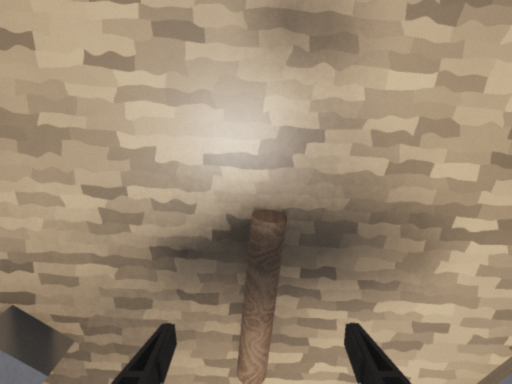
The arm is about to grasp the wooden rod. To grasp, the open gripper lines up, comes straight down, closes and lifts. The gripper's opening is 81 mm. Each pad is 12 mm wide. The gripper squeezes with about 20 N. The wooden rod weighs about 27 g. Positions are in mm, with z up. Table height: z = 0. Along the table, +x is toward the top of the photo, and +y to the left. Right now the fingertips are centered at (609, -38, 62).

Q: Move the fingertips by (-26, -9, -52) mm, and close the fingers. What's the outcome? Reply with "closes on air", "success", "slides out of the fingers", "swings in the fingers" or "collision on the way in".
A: success
